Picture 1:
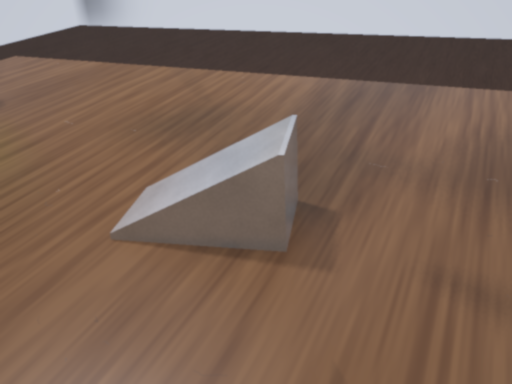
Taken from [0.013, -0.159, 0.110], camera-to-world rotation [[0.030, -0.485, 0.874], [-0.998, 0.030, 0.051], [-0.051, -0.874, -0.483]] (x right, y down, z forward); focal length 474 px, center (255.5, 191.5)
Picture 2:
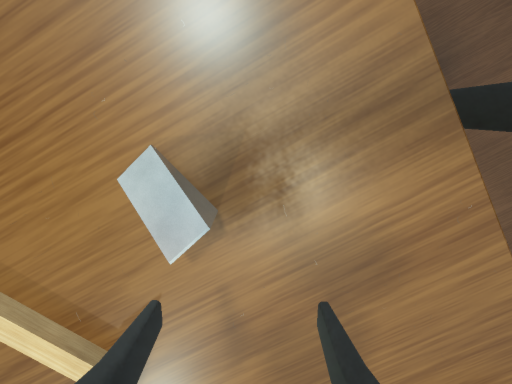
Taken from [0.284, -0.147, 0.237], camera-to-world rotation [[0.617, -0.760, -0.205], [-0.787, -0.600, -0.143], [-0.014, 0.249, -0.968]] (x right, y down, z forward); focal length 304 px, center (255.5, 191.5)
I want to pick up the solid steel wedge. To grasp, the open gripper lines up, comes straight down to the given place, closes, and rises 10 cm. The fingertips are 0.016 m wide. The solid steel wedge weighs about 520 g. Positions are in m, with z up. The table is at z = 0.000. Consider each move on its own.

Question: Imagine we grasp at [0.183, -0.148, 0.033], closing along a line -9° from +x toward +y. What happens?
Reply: It's held firmly, and lifts cleanly.

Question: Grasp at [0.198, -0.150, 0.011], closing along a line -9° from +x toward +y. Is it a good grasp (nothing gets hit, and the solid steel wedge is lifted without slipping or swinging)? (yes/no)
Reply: yes

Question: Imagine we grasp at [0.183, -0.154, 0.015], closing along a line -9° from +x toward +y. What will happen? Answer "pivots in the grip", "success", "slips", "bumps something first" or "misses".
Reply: success
